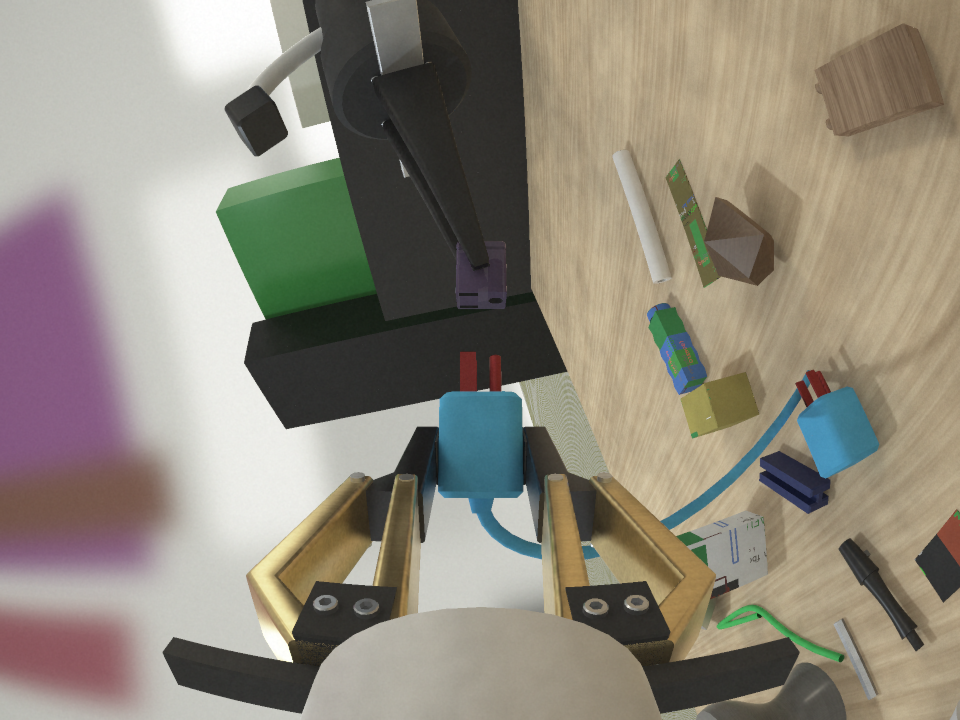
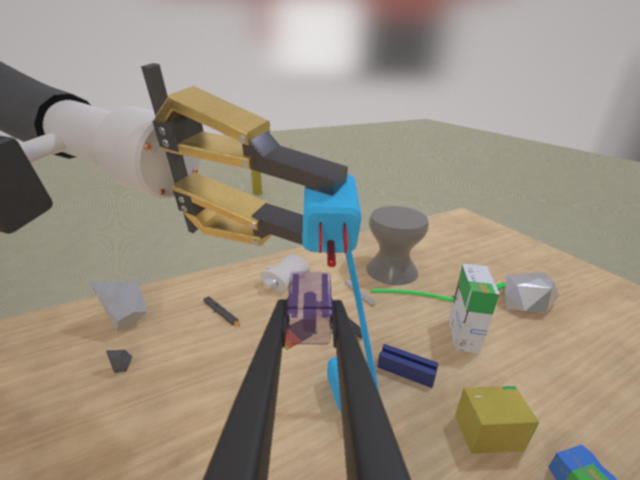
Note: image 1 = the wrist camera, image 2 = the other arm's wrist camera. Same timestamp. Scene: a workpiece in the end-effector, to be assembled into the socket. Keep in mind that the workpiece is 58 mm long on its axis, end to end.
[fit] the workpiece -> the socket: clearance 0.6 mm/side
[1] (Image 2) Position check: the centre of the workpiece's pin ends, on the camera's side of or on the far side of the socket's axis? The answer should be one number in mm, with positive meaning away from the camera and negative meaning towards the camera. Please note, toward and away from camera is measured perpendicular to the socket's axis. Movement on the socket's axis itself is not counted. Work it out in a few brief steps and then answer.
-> Image 2: tip at (332, 256), socket at (310, 287)
Image 1: tip at (481, 356), socket at (481, 300)
Let g be the gap along the axis, d the offset away from image 2's camera, and s the offset to the right in image 2
s ≈ 11.1 mm
In image 2 it looks 15.2 mm out along the axis: 0.75 g - 0.66 d + 0.03 s = 15.2
In image 1 it looks 0.0 mm across the axis (right is positive): 1.0 d - 0.05 s = 0.0
Solving: g = 20.3 mm, d = 0.6 mm
Final answer: 0.6

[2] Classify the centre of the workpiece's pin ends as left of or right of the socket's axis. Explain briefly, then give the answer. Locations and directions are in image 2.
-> Tip at (332, 256), socket at (310, 287)
Gap along the axis ≈ 20.3 mm
Pushed straight in, it lands at (334, 287)
Its miss has a component of 24.3 px right
Scale that way ≈ 2.2 px/mm
Offset = 24.3 / 2.2 = 11.0 mm
Final answer: Right
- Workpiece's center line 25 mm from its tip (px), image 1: (481, 415)
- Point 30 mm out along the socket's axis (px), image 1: (481, 371)
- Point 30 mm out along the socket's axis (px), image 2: (310, 243)
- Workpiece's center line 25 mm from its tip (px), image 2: (330, 225)
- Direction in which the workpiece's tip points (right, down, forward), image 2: [0.01, 0.65, -0.76]
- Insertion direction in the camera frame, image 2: [0.01, 0.65, -0.76]
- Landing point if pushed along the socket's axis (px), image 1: (481, 310)
